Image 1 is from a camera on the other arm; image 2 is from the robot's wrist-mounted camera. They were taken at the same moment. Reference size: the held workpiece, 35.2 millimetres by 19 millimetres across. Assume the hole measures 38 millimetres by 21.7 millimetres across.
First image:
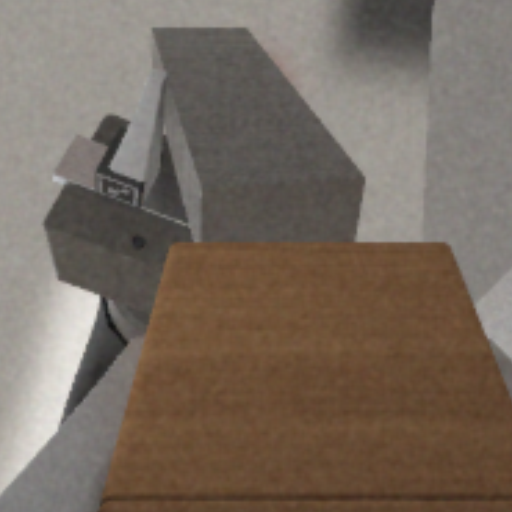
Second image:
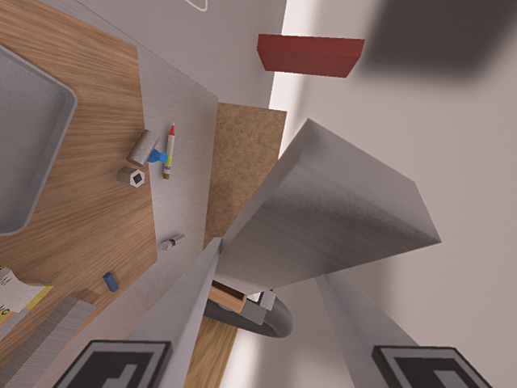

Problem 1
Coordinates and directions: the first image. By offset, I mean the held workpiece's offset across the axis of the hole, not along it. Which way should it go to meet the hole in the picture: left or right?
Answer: Right
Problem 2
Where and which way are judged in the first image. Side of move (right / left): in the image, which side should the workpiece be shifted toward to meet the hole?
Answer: Right
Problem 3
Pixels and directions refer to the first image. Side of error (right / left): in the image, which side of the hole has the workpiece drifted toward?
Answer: Left
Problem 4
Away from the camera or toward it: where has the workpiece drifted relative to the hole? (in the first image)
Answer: Away from it
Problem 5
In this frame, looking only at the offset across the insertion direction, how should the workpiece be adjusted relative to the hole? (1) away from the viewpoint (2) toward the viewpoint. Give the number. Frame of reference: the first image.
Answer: 2
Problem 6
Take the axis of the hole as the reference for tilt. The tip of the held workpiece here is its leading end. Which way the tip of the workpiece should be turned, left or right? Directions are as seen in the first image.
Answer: It should be turned to the left.
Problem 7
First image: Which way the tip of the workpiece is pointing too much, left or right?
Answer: It points too much to the right.
